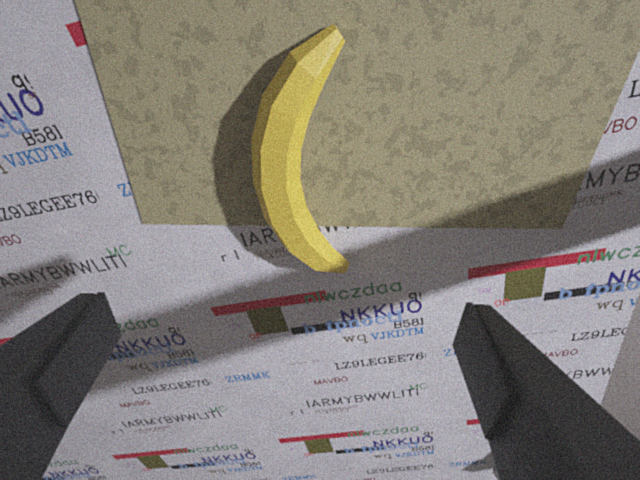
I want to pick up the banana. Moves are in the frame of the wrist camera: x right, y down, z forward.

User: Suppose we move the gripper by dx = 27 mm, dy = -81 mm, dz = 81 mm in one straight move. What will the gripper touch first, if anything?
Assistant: Nothing

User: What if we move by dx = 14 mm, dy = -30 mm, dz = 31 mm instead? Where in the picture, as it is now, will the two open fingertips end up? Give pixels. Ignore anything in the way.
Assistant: (204, 210) and (466, 218)
